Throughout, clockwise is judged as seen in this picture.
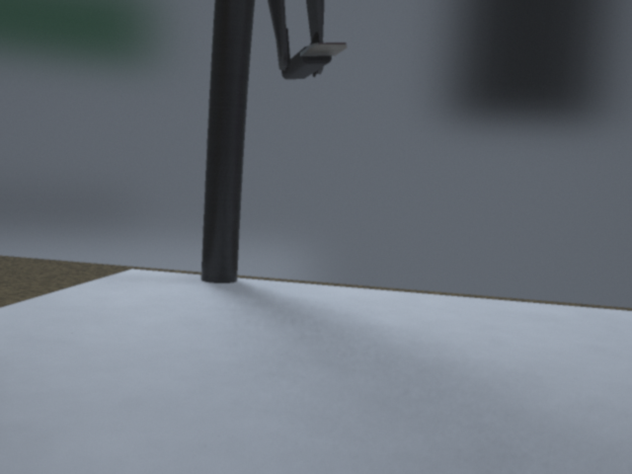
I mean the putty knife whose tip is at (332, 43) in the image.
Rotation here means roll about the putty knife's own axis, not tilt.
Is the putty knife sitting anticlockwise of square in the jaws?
yes

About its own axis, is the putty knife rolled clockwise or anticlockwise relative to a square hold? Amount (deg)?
anticlockwise, 7.1 degrees

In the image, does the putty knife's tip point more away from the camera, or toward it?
toward
